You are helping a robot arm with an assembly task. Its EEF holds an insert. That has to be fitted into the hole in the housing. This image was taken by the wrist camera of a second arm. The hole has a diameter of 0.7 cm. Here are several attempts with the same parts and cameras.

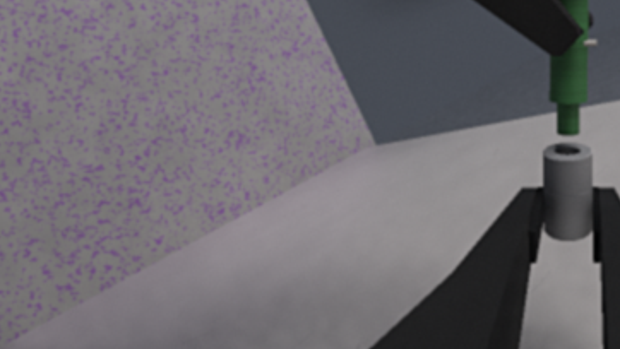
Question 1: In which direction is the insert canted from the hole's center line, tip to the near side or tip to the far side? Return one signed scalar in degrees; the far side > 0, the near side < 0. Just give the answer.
-6.6
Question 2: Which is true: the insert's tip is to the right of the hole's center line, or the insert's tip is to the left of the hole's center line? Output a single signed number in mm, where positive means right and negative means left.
0.2
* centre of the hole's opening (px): (567, 150)

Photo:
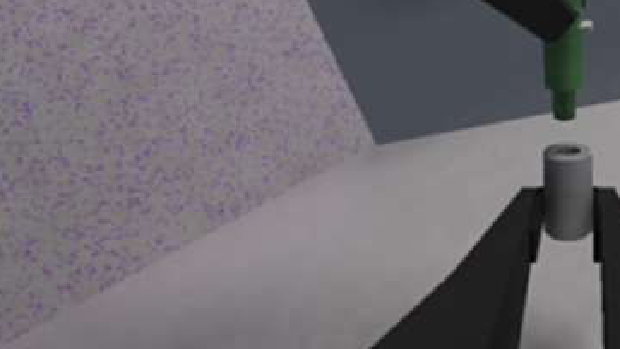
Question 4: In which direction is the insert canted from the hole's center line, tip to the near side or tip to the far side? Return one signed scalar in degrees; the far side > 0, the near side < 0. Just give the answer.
4.6
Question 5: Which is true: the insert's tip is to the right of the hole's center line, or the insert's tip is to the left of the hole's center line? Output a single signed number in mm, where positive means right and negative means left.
-0.7
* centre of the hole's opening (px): (567, 150)

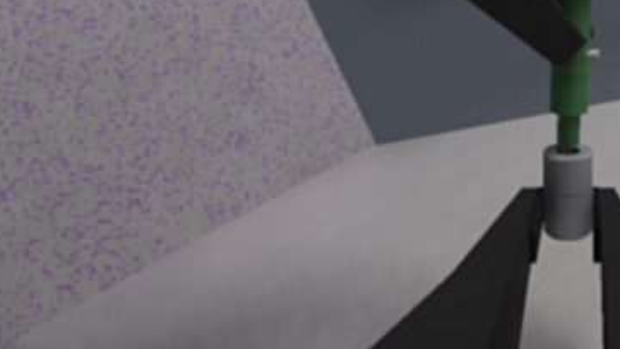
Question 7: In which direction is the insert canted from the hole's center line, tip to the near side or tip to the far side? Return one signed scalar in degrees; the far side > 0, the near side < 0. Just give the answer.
-2.2
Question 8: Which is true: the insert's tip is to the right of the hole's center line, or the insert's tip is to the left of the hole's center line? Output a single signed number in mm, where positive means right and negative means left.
0.2
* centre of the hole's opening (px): (567, 150)

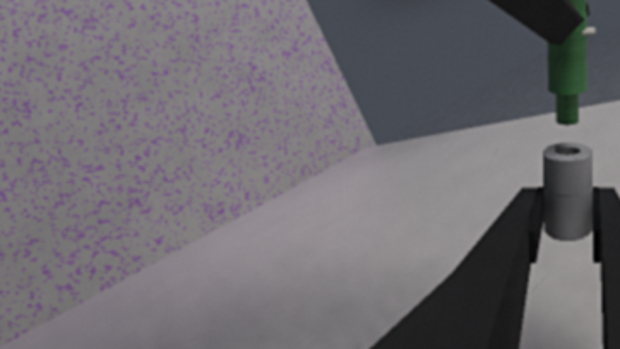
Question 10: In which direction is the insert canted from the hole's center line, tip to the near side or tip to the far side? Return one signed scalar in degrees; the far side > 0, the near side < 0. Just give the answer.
0.0
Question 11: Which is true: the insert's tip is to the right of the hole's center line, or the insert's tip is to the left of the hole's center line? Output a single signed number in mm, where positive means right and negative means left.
0.0
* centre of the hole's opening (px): (567, 150)

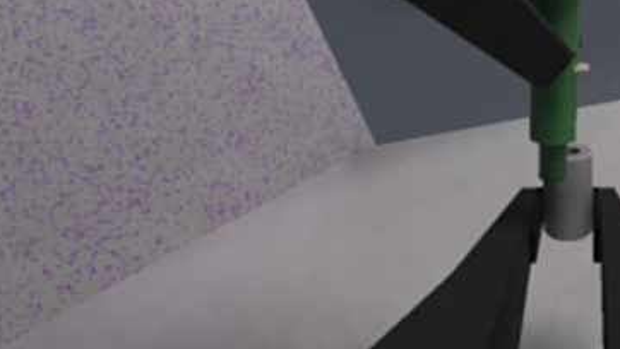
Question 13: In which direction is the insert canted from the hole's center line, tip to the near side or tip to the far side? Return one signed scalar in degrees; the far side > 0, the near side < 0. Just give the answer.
-2.8
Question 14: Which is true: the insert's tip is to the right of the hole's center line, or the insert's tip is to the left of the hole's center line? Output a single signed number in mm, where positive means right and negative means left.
-3.9
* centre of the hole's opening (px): (567, 150)

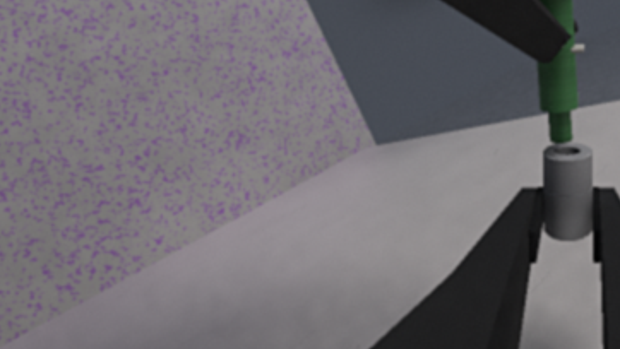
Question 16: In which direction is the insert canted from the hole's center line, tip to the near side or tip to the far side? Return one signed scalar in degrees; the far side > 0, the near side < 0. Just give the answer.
-2.2
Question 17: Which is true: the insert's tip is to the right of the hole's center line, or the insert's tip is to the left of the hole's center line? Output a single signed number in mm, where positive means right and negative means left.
-1.7
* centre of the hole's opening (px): (567, 150)

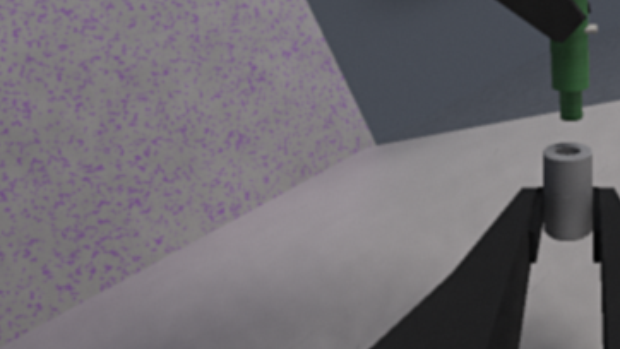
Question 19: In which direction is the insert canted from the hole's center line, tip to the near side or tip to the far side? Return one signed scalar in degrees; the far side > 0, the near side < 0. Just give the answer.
1.6
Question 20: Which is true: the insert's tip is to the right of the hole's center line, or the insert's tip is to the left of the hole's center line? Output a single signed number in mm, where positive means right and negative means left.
1.1
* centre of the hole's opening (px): (567, 150)

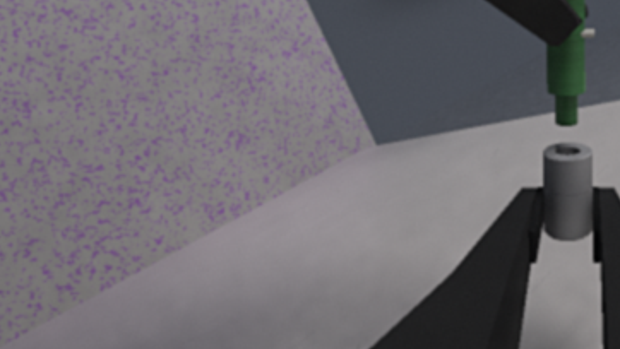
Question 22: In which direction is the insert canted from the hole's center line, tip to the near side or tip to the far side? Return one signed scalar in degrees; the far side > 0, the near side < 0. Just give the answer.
-0.1
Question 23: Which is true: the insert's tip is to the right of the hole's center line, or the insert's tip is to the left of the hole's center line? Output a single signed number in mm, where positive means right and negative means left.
-0.2
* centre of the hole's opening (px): (567, 150)
